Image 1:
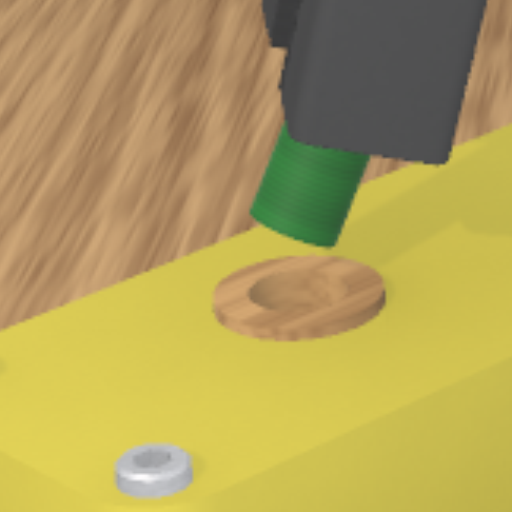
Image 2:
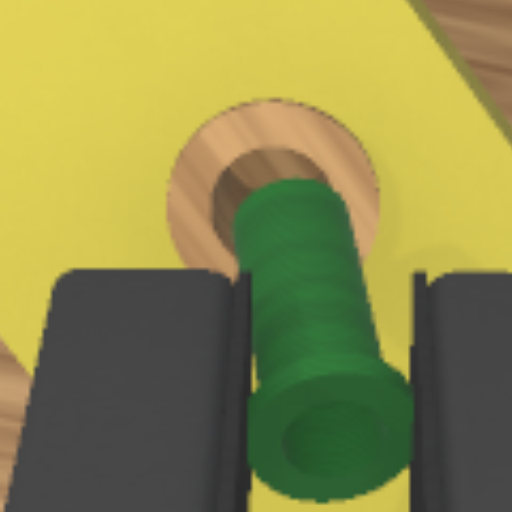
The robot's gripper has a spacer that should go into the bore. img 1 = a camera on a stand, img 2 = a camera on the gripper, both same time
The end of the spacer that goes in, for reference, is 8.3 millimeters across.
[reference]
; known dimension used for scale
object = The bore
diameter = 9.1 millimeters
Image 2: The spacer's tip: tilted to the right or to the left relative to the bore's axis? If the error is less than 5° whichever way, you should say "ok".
left
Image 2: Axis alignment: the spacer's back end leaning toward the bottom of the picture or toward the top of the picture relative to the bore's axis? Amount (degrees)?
down, 26°
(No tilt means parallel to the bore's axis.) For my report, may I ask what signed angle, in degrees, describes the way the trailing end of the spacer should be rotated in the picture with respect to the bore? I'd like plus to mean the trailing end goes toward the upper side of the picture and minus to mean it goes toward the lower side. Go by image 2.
+26°
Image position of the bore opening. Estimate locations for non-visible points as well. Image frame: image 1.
(298, 290)
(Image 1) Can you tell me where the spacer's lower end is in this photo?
(292, 228)
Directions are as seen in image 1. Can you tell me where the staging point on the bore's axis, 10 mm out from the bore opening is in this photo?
(290, 187)
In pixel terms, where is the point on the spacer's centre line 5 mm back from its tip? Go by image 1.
(312, 177)
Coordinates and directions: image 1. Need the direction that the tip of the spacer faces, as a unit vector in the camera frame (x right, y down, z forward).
[-0.34, 0.90, 0.25]
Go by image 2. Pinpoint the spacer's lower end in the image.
(291, 225)
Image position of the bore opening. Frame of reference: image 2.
(273, 208)
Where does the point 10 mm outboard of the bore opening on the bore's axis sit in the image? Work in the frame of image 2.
(271, 240)
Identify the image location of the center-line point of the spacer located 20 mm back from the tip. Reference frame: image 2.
(330, 420)
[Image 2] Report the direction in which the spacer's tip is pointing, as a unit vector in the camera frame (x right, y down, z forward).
[-0.14, -0.65, 0.75]
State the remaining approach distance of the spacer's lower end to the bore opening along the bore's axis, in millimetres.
5.5 mm
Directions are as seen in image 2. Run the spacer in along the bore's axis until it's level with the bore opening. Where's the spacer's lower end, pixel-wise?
(291, 208)
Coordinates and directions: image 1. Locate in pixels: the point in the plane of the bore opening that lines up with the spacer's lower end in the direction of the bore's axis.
(297, 284)
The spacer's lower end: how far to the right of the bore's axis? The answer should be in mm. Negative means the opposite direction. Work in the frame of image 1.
-0.1
